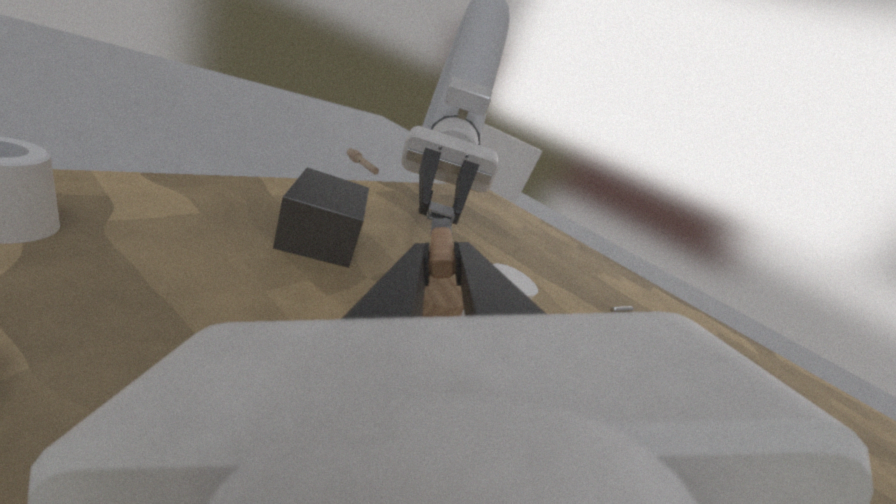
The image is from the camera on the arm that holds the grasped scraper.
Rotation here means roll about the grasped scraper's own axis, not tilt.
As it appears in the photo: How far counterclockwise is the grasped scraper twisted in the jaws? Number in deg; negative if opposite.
0

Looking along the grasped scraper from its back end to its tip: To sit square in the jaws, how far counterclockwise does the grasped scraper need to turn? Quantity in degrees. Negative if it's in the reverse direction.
0
